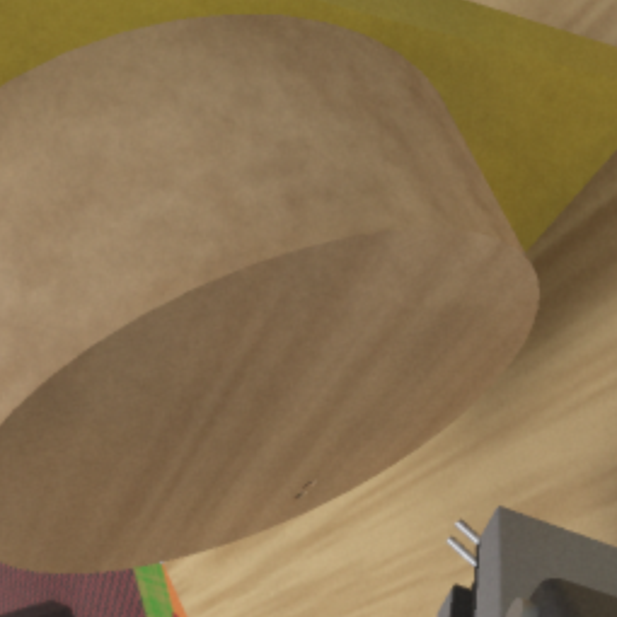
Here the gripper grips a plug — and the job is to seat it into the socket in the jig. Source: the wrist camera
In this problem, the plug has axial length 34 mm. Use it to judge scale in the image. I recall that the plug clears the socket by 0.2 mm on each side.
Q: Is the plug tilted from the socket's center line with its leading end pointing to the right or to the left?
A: left
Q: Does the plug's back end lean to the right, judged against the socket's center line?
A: yes
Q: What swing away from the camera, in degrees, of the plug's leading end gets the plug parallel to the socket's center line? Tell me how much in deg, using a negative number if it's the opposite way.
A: -8
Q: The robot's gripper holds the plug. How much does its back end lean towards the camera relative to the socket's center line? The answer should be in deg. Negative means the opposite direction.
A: 8
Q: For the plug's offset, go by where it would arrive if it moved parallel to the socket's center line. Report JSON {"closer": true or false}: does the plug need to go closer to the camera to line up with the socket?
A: {"closer": false}
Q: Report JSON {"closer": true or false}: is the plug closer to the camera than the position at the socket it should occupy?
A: {"closer": true}
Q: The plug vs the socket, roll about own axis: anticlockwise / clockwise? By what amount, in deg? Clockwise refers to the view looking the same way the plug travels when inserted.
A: Hard to tell from this view: somewhere between 28° clockwise and 6° anticlockwise. A closer look or another angle would help.
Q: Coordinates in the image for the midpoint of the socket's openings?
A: (305, 489)
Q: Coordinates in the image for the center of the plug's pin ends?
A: (454, 530)
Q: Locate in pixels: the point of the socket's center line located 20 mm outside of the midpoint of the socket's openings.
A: (368, 608)
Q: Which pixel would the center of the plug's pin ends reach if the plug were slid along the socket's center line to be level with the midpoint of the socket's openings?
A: (397, 426)
